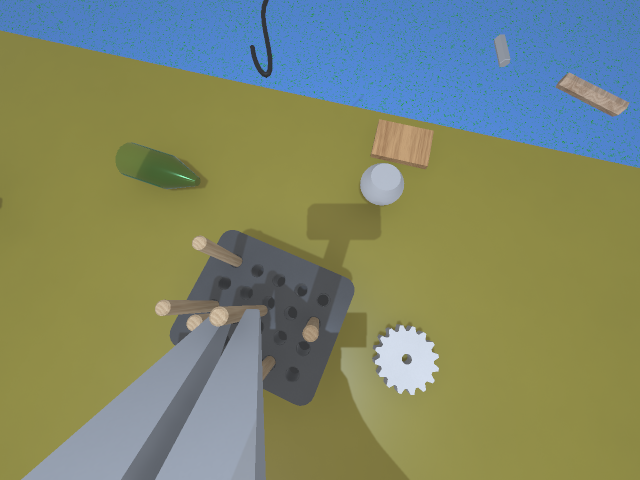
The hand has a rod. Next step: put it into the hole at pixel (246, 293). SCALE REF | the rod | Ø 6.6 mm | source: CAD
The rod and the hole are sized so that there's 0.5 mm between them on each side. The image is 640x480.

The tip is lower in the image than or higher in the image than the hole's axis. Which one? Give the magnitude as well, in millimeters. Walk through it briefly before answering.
Tip at (262, 310), hole at (246, 293)
Gap along the axis ≈ 1.5 mm
Pushed straight in, it lands at (262, 310)
Its miss has a component of 17.5 px toward the bottom of the picture
Scale that way ≈ 1.66 px/mm
Offset = 17.5 / 1.66 = 10.5 mm
Answer: Lower, 10.5 mm
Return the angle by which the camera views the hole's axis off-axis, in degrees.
16°
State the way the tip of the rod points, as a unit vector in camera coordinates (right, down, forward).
[0.00, 0.24, 0.97]
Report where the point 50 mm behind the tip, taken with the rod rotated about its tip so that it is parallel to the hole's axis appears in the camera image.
(236, 314)
